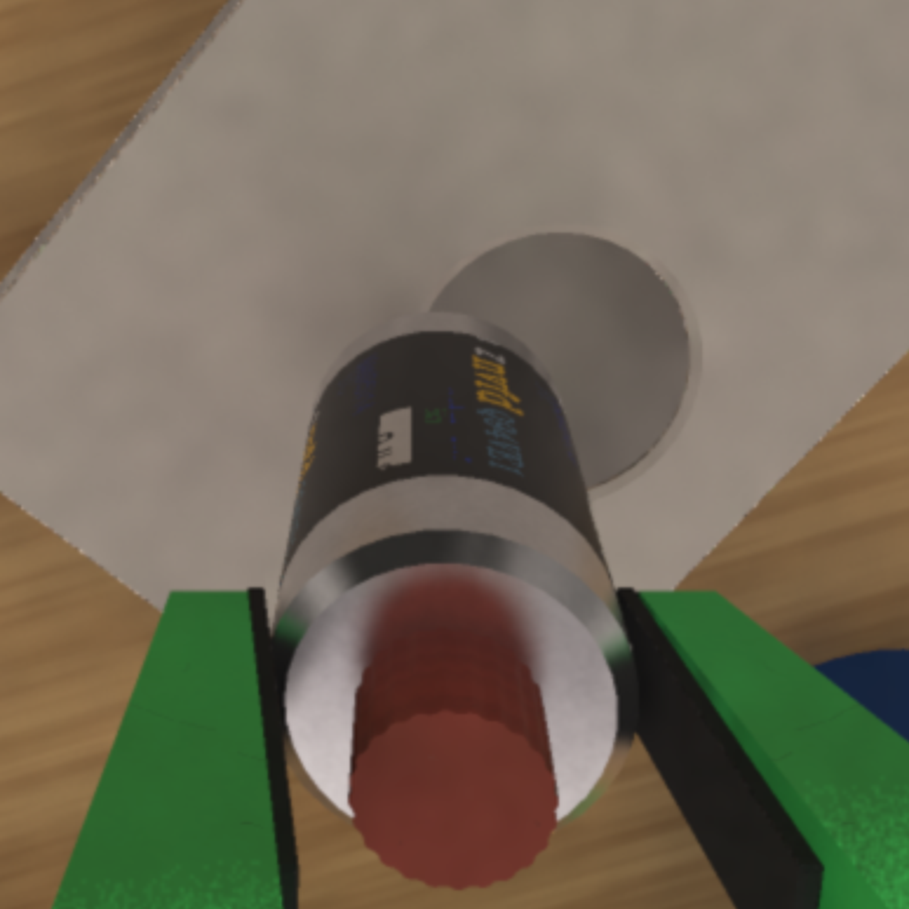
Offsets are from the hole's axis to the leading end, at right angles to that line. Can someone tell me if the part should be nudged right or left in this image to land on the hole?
It should be nudged right.
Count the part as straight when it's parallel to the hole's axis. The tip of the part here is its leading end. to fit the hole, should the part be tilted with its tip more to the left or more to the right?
left
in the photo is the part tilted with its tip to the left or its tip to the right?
right
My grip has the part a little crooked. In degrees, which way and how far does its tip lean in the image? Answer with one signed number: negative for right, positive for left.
-9°
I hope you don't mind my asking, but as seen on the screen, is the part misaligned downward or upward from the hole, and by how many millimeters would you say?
Downward, 2.6 mm
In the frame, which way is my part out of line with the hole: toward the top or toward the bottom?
bottom
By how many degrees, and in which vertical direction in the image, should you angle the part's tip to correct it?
2° down
